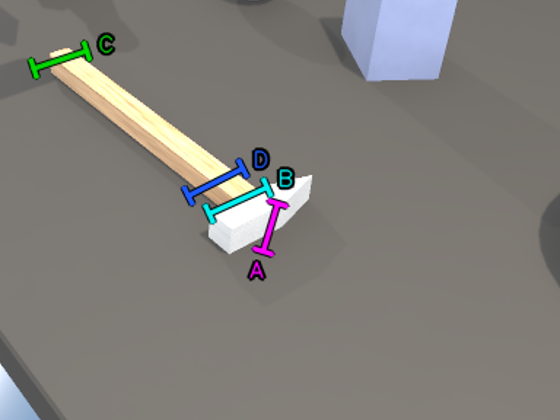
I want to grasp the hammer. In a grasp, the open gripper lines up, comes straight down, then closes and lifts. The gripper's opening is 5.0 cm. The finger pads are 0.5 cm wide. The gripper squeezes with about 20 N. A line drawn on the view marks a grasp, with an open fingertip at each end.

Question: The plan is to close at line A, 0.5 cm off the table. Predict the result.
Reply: A finger hits the hammer on the way in.
